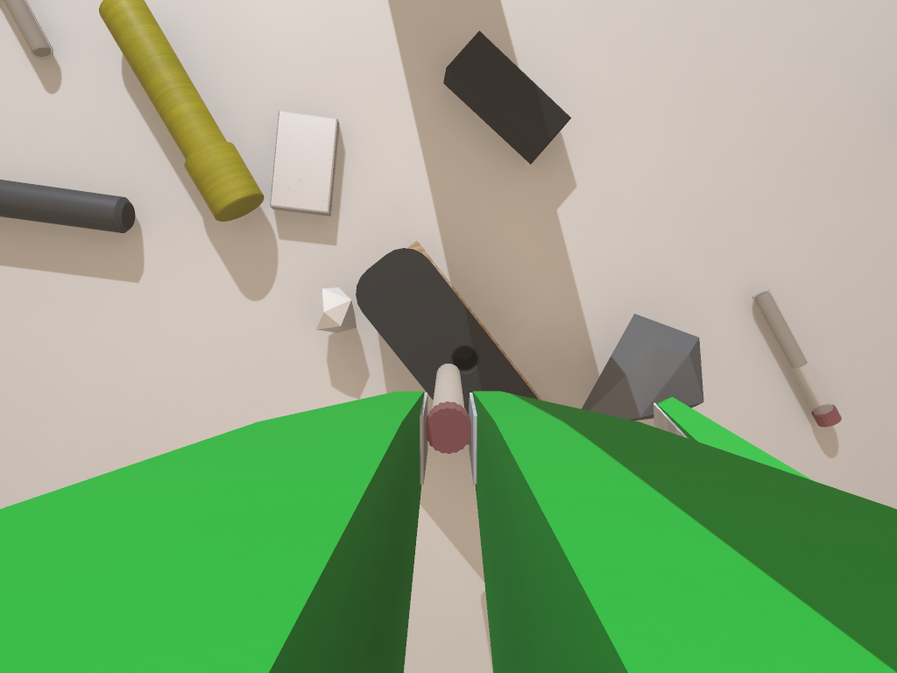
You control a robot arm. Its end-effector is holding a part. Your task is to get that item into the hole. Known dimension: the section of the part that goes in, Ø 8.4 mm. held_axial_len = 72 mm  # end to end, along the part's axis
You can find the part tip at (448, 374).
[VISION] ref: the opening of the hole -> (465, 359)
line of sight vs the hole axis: 9 degrees
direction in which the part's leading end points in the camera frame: [0.00, -0.10, 0.99]
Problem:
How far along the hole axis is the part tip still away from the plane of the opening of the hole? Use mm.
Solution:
Unclear from nearly end-on: roughly 0 to 18 mm. A side view would help.
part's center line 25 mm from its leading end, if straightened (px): (448, 388)
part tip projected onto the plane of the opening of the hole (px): (448, 368)
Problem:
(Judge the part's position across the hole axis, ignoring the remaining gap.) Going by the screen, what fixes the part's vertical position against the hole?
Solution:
Bring it higher
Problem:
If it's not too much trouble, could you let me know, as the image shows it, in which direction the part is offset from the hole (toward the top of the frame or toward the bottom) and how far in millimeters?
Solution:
Toward the bottom of the frame, 3.5 mm
